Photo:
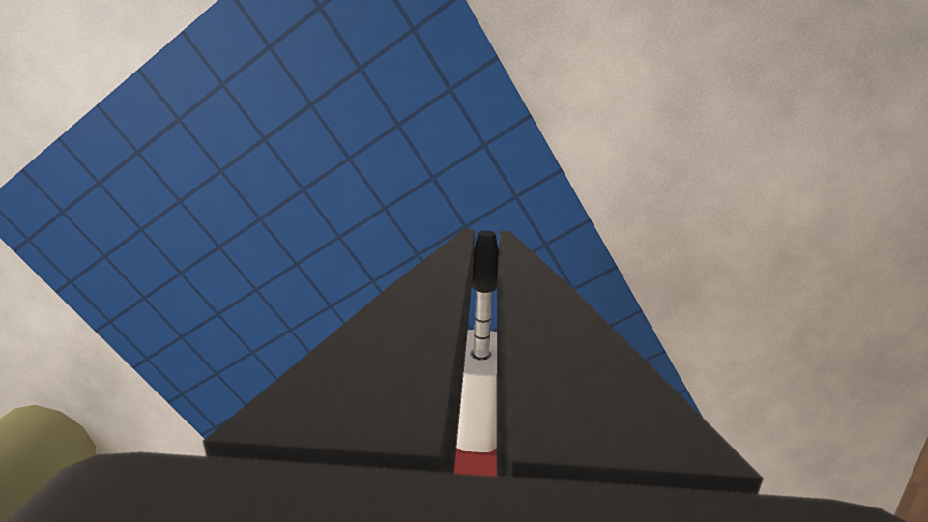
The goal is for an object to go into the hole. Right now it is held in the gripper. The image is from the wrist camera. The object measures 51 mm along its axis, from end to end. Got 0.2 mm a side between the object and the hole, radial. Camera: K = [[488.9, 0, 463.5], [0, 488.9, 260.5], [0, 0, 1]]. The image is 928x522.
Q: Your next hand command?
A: Move the object 2.9 mm away from the camera. Then push it straight in.
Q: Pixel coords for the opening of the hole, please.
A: (480,354)
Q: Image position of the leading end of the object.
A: (481,354)
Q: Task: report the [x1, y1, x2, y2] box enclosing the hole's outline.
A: [472, 349, 489, 358]
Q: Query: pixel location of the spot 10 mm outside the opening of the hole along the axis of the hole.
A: (481,332)
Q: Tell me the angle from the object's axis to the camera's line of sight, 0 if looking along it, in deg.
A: 56.6 degrees
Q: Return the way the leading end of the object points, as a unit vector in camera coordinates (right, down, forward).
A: [-0.03, 0.92, 0.38]
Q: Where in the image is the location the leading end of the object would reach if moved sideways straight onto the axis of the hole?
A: (480,350)
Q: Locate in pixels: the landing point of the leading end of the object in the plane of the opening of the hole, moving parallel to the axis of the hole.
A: (480,358)
